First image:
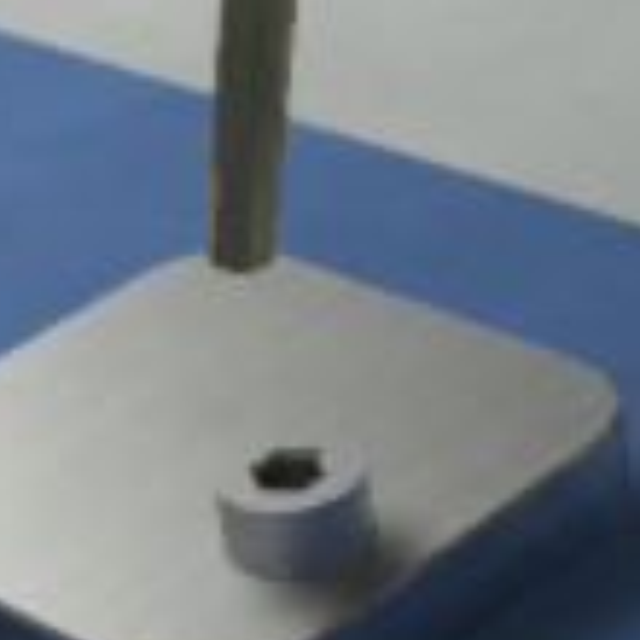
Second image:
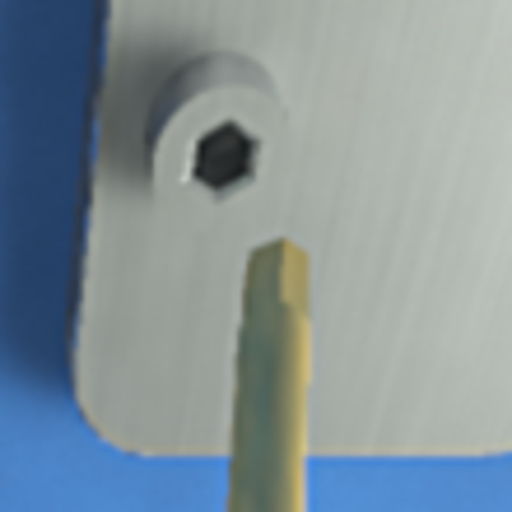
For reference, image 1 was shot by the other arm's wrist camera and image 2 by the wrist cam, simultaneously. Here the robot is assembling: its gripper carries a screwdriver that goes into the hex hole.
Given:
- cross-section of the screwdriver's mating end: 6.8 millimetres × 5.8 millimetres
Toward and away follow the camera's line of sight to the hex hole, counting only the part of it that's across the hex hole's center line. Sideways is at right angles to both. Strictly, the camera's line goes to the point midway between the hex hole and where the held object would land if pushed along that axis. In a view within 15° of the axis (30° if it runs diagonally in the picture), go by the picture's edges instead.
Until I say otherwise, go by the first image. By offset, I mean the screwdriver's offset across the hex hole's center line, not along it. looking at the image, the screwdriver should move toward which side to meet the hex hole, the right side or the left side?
the right side
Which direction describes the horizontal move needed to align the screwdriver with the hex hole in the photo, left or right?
Right
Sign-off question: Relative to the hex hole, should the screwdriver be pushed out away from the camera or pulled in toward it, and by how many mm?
In toward the camera, 1.8 mm
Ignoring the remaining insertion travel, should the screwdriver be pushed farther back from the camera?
No.
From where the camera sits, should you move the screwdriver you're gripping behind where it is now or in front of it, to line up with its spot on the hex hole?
In front
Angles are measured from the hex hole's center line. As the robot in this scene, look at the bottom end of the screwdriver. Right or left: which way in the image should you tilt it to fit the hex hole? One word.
right
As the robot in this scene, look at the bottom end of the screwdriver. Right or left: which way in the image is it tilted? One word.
left
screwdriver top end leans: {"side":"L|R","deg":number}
{"side":"R","deg":12}
